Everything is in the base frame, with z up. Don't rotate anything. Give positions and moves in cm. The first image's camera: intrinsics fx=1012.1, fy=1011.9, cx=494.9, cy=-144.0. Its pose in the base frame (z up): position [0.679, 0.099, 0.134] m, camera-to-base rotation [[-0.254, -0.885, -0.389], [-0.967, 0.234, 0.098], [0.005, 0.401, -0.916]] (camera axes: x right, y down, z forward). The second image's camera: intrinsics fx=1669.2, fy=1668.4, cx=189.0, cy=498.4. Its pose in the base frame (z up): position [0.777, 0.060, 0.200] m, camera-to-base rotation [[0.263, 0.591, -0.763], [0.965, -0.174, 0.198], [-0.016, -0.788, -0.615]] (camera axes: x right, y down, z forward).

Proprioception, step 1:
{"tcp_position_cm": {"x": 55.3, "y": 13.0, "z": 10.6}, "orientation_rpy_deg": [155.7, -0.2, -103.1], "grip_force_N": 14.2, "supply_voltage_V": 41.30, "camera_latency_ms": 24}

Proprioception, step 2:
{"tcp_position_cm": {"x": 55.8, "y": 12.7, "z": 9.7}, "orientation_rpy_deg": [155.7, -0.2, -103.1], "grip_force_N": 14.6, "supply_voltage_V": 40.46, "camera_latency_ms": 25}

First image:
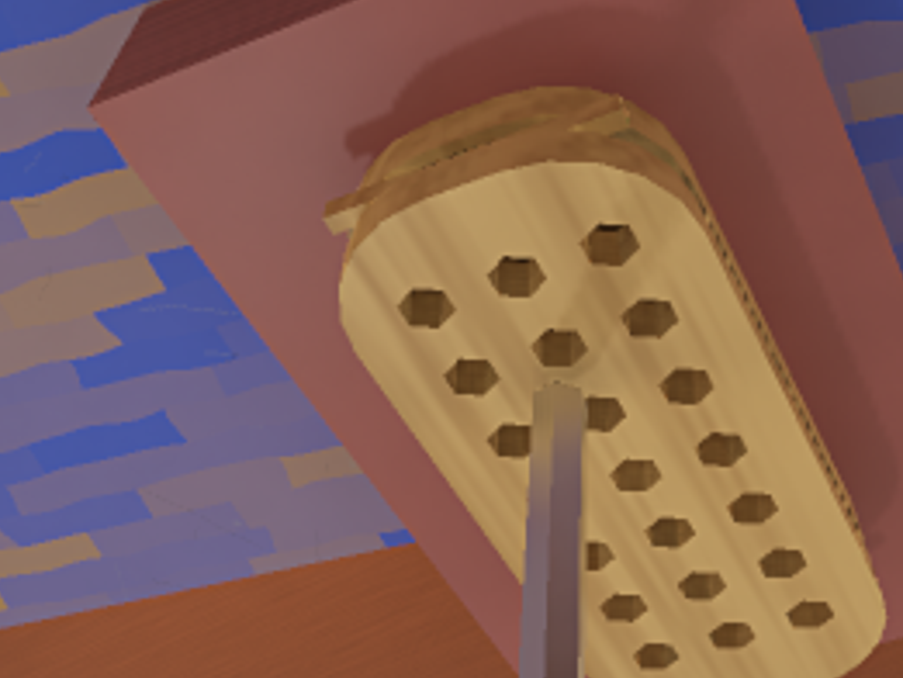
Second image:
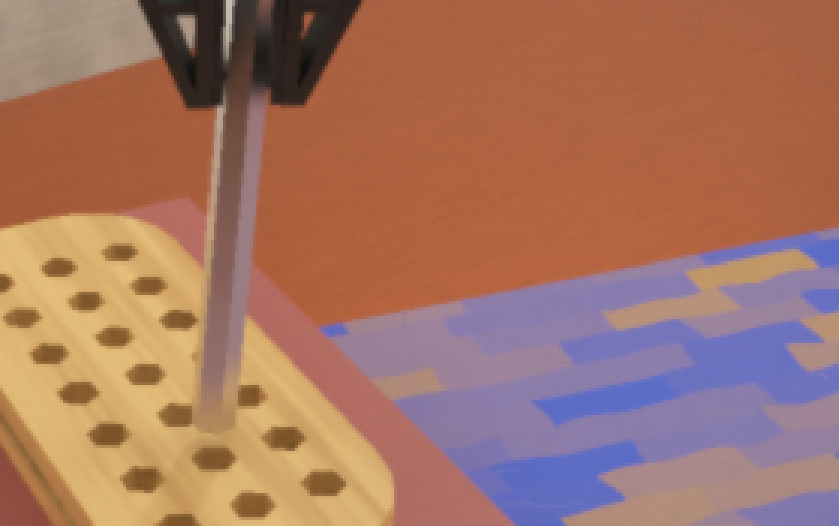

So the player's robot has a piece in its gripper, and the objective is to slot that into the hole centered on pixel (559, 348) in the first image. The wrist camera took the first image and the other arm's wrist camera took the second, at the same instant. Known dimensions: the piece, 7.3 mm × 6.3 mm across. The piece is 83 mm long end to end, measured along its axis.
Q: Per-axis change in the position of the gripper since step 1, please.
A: {"x": 0.5, "y": -0.3, "z": -0.9}
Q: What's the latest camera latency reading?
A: 25 ms
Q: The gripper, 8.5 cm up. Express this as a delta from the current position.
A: {"x": 0.0, "y": 0.0, "z": 8.5}
